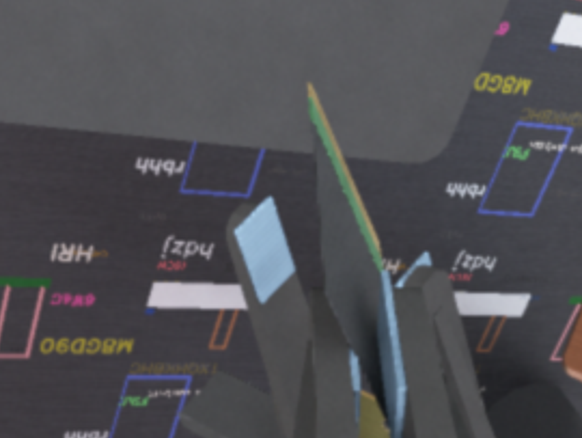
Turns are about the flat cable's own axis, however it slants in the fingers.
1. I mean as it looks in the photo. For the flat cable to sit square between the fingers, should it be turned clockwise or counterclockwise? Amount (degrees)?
clockwise, 21°
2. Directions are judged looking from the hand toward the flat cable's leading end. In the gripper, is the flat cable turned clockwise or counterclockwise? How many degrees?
counterclockwise, 21°
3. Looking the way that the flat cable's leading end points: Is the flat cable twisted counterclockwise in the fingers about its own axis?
yes
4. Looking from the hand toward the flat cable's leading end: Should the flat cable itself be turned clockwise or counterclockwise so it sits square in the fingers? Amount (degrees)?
clockwise, 21°
